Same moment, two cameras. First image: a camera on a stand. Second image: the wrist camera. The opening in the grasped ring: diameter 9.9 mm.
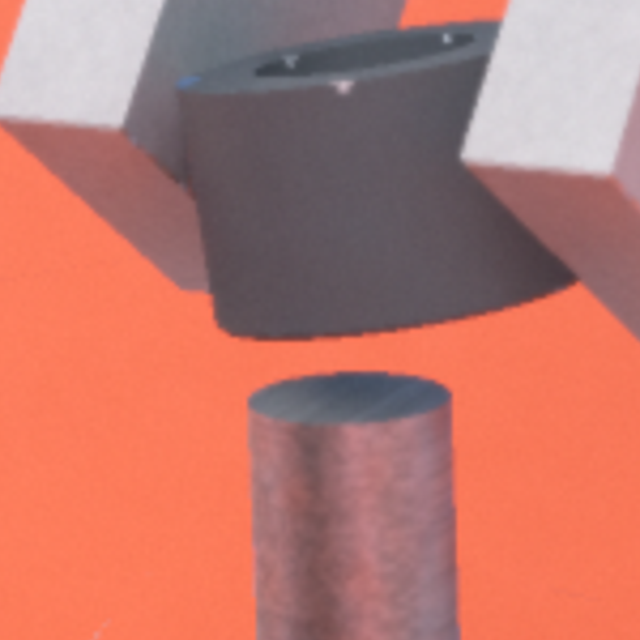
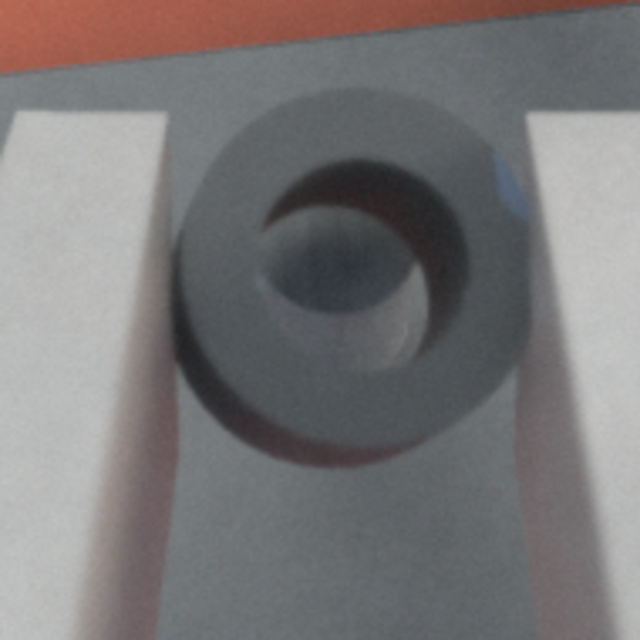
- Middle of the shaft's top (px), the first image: (348, 397)
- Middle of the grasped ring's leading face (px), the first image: (403, 300)
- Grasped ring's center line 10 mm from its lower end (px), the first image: (367, 76)
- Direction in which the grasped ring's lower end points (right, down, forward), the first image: [0.16, 0.98, 0.13]
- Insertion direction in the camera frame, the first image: [0.05, 0.97, 0.22]
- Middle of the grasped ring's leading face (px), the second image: (330, 303)
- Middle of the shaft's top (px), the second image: (336, 230)
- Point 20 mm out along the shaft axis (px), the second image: (334, 137)
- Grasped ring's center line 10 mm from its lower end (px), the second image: (360, 267)
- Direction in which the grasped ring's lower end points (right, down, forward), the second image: [-0.17, 0.22, 0.96]
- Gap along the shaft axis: 3.4 mm
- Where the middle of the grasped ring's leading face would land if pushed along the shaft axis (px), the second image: (331, 314)
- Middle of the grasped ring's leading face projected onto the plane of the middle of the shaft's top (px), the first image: (406, 374)
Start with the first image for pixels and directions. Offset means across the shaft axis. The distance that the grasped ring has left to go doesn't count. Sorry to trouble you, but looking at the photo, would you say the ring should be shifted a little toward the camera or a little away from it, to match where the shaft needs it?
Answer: toward
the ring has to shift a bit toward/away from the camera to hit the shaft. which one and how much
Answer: toward, 3.6 mm
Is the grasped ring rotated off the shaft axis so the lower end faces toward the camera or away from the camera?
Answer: Toward
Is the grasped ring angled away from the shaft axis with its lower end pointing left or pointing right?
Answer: Right
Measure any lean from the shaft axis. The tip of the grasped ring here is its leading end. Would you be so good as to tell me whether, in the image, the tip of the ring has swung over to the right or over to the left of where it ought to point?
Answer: It has swung 6.7° over to the right.
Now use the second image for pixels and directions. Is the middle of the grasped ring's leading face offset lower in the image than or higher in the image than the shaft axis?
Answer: Lower
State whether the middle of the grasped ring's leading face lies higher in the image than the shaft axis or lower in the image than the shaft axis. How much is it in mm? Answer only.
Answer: 4.4 mm lower
